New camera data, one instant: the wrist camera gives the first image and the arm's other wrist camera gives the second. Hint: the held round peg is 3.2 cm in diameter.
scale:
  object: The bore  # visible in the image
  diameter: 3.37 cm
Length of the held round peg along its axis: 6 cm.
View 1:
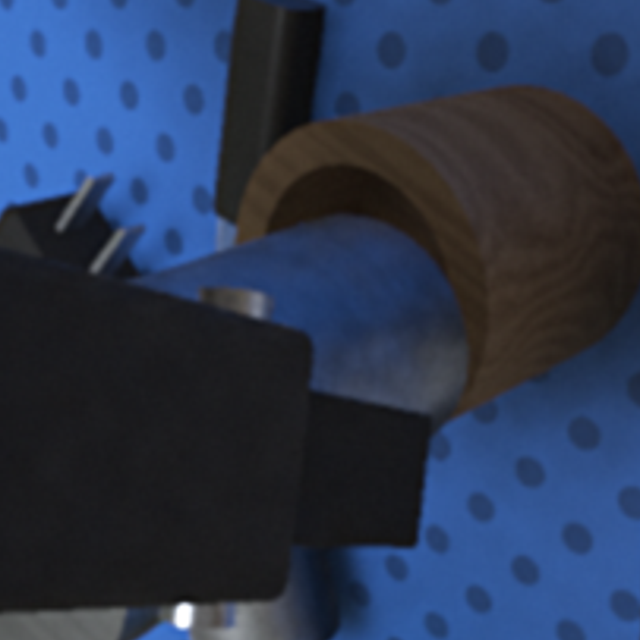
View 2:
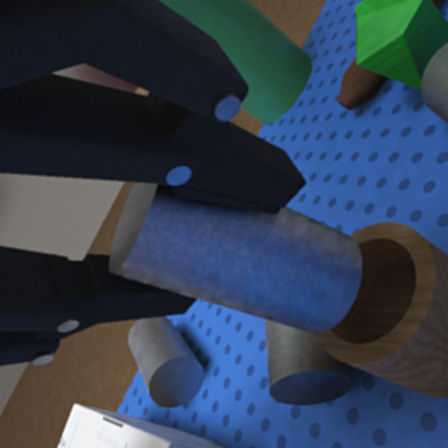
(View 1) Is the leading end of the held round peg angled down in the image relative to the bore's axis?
no

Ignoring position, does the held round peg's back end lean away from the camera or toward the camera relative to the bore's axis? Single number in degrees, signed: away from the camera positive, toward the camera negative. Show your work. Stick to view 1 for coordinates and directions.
If it were straight, the held round peg would be seen about 43° from end-on
It's seen about 36° from end-on
Its back end leans 43 - 36 = 7° toward the camera, so its leading end points away from the camera
Answer: -7

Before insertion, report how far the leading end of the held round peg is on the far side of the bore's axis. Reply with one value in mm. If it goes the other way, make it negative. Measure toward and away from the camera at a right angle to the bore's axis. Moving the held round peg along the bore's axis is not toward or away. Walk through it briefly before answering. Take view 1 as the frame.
View 1: leading end at (355, 340), bore at (350, 289)
View 2: leading end at (324, 281), bore at (365, 289)
Let g be the gap along the axis, d the offset away from view 1's camera, and s the offset downward in view 1
s ≈ 6.5 mm
In view 1 it looks 1.5 mm out along the axis: 0.68 g + 0.73 d - 0.02 s = 1.5
In view 2 it looks 4.3 mm across the axis (down is positive): -0.97 d - 0.24 s = 4.3
Solving: g = 8.9 mm, d = -6.0 mm
Answer: -6.0

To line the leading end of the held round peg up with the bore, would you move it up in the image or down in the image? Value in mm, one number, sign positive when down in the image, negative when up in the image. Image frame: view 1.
-6.5
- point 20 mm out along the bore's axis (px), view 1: (247, 325)
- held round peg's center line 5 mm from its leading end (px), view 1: (334, 350)
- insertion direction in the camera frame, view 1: [0.67, -0.33, 0.66]
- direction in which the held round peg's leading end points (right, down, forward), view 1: [0.57, -0.35, 0.75]
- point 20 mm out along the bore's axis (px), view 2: (320, 263)
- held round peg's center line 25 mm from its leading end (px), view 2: (255, 255)
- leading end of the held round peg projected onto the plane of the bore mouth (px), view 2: (343, 291)
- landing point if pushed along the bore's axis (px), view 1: (398, 322)
